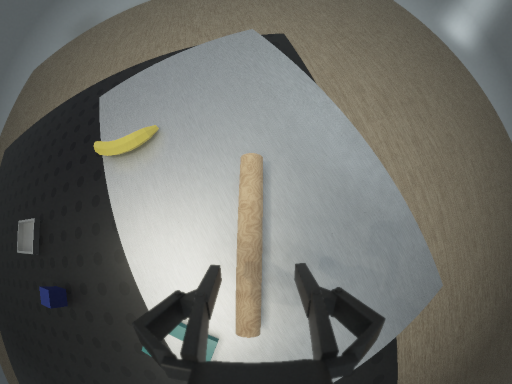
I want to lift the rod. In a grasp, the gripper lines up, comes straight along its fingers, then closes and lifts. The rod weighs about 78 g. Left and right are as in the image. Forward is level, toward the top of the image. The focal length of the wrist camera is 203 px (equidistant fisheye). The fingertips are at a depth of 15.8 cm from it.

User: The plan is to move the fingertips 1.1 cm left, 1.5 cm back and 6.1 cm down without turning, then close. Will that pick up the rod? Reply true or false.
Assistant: true

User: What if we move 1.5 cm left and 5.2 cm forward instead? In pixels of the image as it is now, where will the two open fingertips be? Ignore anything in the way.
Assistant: (205, 212) and (275, 211)

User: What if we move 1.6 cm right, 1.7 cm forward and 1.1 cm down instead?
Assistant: (241, 253) and (309, 250)

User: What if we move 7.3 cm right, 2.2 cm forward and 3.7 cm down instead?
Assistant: (299, 248) and (352, 243)
